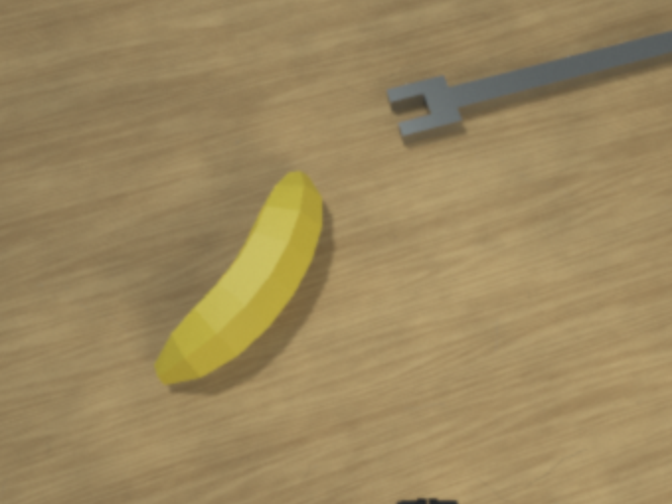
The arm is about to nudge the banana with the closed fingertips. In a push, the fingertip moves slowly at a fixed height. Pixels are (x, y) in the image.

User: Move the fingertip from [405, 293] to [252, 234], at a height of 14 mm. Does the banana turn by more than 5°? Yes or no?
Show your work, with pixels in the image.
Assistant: In the image, it goes mostly left.
The center of mass is at [255, 275].
The push's line passes above the center of mass.
Pushing left, above the center of mass, turns it counterclockwise.
Answer: Yes
